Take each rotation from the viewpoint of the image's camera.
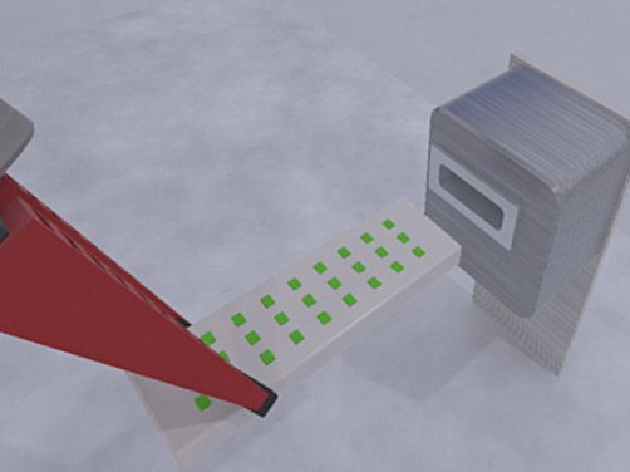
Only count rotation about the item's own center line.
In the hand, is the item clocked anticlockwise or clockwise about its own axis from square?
Clockwise
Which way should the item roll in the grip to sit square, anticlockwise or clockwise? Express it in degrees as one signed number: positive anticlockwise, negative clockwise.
28
